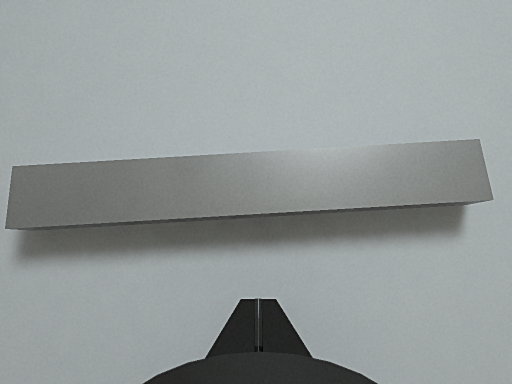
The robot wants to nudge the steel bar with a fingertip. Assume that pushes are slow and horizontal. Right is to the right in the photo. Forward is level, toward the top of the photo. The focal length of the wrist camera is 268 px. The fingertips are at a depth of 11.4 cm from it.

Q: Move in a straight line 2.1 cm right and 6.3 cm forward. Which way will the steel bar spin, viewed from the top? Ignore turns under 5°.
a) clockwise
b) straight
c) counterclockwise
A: c

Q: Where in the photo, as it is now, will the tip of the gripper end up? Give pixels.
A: (302, 161)

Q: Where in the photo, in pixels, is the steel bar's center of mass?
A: (249, 186)

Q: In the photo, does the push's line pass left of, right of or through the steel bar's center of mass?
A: Right of it

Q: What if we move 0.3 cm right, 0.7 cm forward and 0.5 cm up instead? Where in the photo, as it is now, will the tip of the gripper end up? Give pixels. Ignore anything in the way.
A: (266, 288)
